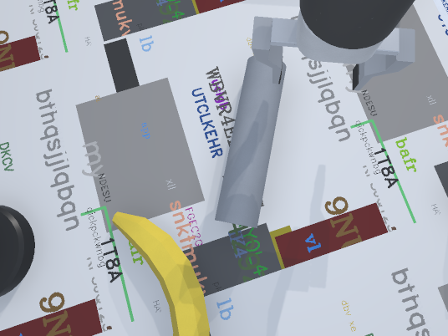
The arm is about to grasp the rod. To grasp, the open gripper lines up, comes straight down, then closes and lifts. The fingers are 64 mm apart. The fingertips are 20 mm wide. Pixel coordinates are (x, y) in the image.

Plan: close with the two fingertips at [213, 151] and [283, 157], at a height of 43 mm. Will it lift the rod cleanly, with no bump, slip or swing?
No
